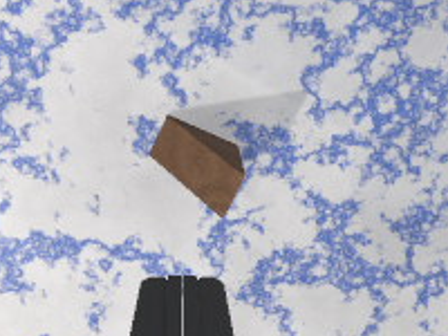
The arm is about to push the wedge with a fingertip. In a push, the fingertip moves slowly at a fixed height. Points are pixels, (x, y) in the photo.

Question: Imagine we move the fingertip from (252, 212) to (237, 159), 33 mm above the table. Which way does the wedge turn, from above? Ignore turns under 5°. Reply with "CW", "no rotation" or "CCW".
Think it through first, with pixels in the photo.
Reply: In the photo, it goes mostly up.
The center of mass is at (204, 163). Projected to the push's height, it's at (205, 178).
The push's line passes right of the center of mass.
Pushing up, right of the center of mass, turns it counterclockwise.
Answer: CCW
